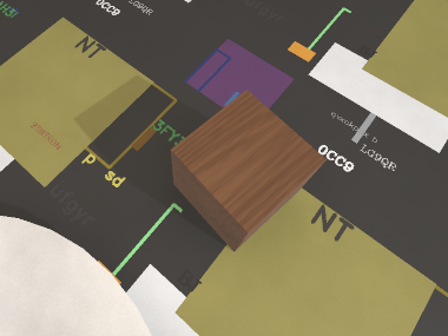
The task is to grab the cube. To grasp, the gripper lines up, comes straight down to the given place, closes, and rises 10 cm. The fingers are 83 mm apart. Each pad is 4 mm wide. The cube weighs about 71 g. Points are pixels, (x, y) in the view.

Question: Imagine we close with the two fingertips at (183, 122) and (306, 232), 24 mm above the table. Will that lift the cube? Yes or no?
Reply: Yes
